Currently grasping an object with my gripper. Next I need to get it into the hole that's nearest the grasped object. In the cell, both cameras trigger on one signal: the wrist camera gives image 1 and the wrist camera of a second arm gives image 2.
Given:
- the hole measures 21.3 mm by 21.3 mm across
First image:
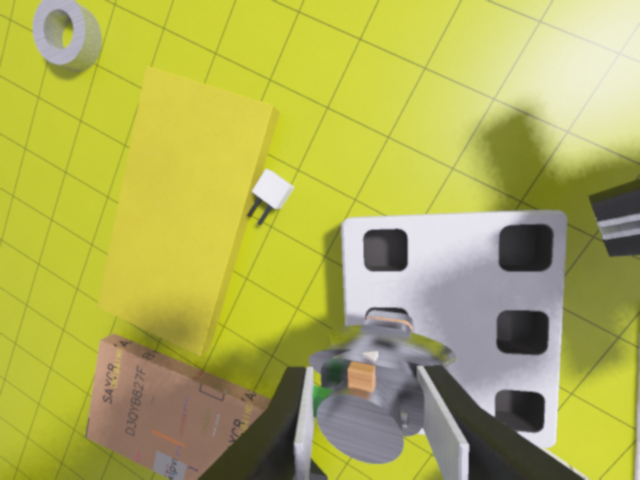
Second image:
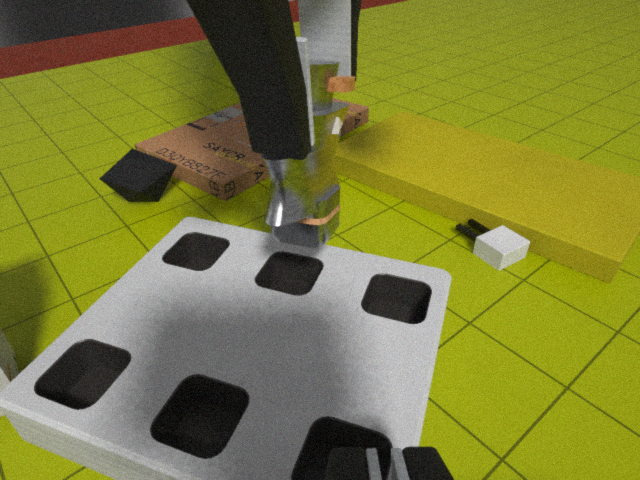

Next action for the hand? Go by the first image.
Tilt the object's back end 12.4° right and 2.3° closer to the camera, pivoting on its leading end. Shift the object 1.8 mm left and 7.3 mm farther from the camera. Then guide it straight in.
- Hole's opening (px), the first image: (387, 327)
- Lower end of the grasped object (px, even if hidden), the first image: (391, 330)
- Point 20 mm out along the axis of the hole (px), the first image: (388, 346)
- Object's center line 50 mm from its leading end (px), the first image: (362, 414)
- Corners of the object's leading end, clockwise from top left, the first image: (372, 310), (411, 315), (411, 351), (372, 344)
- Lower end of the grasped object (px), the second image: (305, 235)
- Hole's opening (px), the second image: (289, 272)
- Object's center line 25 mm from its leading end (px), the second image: (305, 163)
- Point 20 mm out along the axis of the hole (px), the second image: (287, 228)
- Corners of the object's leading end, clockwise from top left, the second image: (272, 241), (292, 223), (337, 230), (320, 249)
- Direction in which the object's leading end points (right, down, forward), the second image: [0.00, 0.92, 0.40]
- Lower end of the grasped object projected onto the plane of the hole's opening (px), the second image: (307, 278)
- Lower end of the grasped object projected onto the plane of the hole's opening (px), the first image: (389, 313)
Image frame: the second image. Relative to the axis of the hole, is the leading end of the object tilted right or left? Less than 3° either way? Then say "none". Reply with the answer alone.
none
